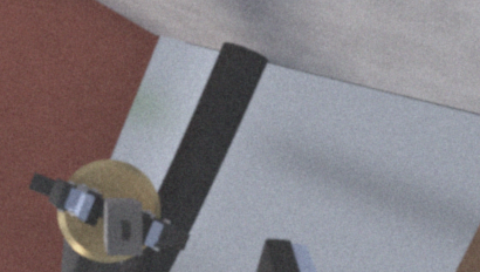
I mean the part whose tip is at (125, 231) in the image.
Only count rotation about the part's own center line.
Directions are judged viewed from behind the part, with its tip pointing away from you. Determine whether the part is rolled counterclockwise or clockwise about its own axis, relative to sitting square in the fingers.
clockwise
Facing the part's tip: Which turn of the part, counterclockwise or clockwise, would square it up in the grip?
clockwise
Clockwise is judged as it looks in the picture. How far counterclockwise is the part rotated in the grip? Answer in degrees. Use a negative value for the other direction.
22.2
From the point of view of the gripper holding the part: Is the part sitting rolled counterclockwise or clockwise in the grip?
clockwise
